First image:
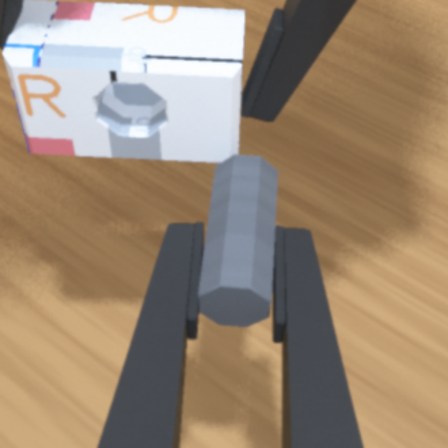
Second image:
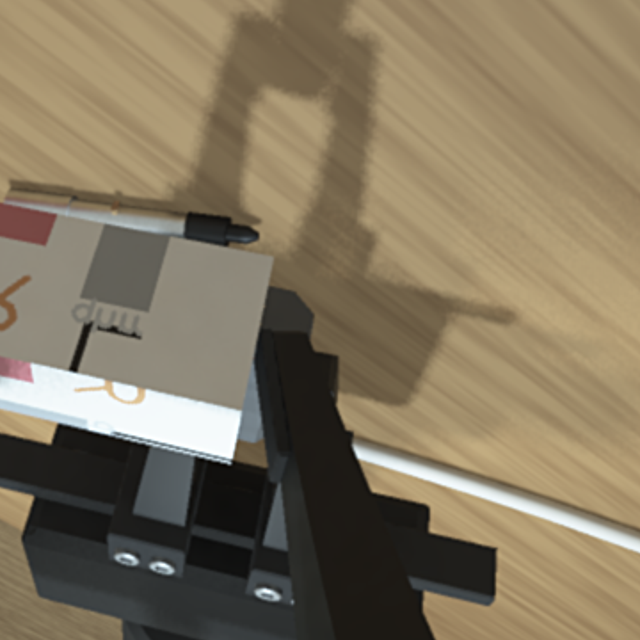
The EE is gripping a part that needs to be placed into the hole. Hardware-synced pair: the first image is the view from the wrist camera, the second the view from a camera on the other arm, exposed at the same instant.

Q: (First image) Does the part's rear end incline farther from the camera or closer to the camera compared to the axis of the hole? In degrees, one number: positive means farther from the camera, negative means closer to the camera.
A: -1

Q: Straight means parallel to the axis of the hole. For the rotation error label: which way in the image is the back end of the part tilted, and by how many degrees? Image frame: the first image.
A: Left, 2°

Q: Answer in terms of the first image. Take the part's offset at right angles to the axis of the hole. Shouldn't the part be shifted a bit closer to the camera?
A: Yes

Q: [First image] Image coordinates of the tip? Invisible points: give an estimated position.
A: [246, 176]

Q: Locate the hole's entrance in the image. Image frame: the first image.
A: [131, 110]

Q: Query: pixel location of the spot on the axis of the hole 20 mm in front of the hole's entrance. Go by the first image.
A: [115, 190]

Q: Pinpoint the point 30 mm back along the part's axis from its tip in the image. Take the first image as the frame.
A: [234, 298]

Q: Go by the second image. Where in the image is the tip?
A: [273, 318]

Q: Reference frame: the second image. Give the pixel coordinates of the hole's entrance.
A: [113, 372]

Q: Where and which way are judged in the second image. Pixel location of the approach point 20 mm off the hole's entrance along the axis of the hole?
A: [114, 429]

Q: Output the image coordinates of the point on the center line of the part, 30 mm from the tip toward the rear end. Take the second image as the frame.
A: [247, 405]

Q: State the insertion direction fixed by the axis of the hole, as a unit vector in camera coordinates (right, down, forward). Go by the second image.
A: [-0.03, -0.56, -0.82]

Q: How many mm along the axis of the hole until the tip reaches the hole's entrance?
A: 0.4 mm

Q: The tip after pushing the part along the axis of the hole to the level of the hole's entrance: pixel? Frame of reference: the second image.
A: [273, 316]

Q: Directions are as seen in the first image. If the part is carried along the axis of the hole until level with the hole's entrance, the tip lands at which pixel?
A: [246, 174]

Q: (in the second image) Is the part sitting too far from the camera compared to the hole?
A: Yes

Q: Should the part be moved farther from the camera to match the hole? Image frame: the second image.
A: No

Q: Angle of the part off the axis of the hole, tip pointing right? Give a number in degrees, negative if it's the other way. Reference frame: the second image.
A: 2

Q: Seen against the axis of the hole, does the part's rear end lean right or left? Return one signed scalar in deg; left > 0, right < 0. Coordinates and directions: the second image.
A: 2
